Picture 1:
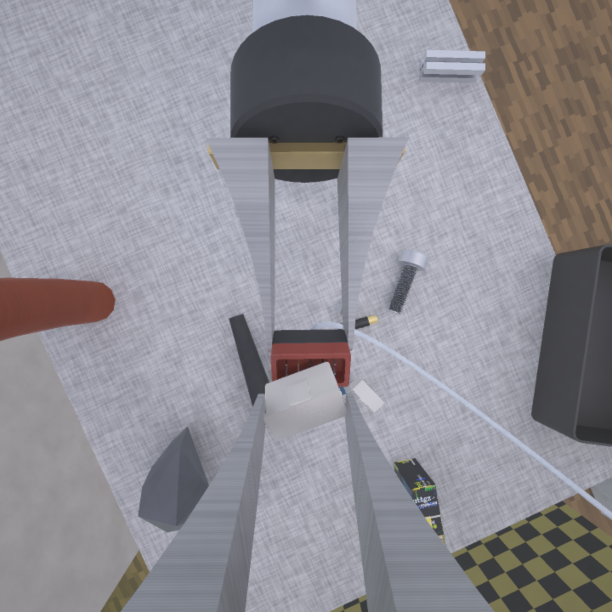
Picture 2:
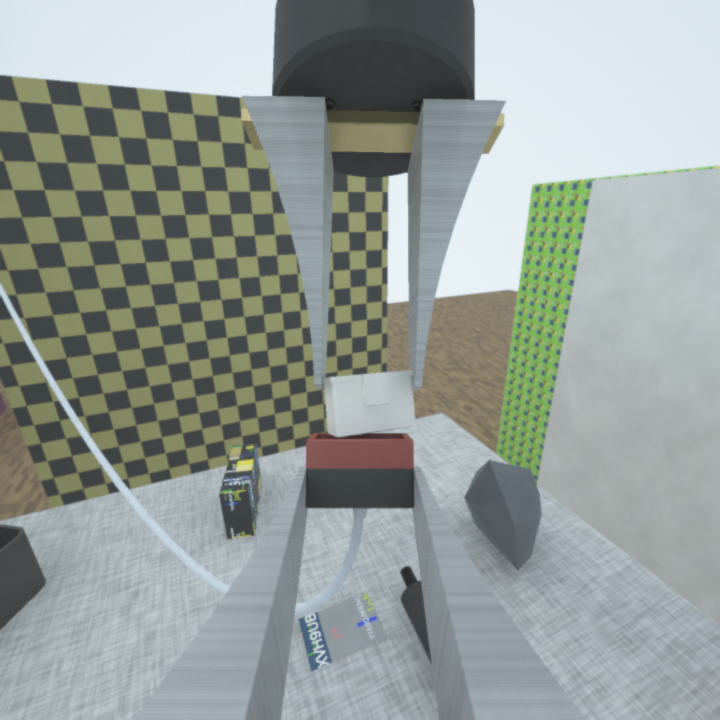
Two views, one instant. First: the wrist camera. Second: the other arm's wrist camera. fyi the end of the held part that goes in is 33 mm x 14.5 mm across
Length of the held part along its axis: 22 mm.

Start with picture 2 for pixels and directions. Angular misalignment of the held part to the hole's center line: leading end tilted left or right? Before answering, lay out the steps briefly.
Leading end at (371, 430)
20 mm back along its center line: (367, 380)
If it were straight, that would be at (371, 379)
The difference has a component of 4.5 px left
At about 2.48 px/mm, that's 4.5 / 2.48 = 1.8 mm
Its back end leans asin(1.8 / 20) = 5° that way, so its leading end points right
=> Right
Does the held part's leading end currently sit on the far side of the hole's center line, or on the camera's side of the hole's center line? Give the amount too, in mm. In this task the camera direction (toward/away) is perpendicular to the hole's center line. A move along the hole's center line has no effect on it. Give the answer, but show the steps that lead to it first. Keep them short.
Picture 2: leading end at (371, 430), hole at (359, 436)
Picture 1: leading end at (301, 383), hole at (310, 371)
Let g be the gap along the axis, d the offset away from picture 2's camera, and s the offset to the right in picture 2
s ≈ 4.7 mm
In picture 2 it looks 2.5 mm out along the axis: 0.99 g + 0.13 d = 2.5
In picture 1 it looks 5.5 mm out along the axis: 0.6 g + 0.8 d - 0.06 s = 5.5
Solving: g = 1.7 mm, d = 5.9 mm
=> 5.9 mm to the far side
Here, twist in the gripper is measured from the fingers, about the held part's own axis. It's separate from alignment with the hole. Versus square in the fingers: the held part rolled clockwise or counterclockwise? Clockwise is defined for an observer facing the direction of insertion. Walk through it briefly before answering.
Across its leading end, its midline runs from (332, 435) to (408, 424)
Square in the fingers, that would run from (330, 433) to (413, 426)
So it's rolled about 20° counterclockwise
=> Counterclockwise
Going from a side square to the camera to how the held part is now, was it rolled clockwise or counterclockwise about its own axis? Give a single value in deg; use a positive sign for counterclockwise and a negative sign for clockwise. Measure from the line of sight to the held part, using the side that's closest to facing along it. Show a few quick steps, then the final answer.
Across its leading end, its midline runs from (332, 435) to (408, 424)
Square to the camera, that would run from (330, 433) to (413, 426)
So it's rolled about 21° counterclockwise
=> 21
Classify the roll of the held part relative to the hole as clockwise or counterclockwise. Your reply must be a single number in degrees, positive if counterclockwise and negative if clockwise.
20
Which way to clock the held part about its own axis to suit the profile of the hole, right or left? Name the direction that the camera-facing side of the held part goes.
Left
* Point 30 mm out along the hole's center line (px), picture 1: (313, 417)
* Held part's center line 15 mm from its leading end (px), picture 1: (304, 404)
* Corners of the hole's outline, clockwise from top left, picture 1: (275, 359), (345, 358), (344, 383), (277, 384)
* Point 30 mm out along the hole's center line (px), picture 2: (359, 358)
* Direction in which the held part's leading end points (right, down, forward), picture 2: [0.09, 0.99, -0.05]
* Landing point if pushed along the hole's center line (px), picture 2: (371, 434)
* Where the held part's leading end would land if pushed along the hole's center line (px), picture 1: (301, 381)
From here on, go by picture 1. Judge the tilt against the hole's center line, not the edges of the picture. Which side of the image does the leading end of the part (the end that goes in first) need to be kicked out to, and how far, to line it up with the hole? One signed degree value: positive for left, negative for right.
-5°
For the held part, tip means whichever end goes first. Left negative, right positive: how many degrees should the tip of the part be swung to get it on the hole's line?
5°
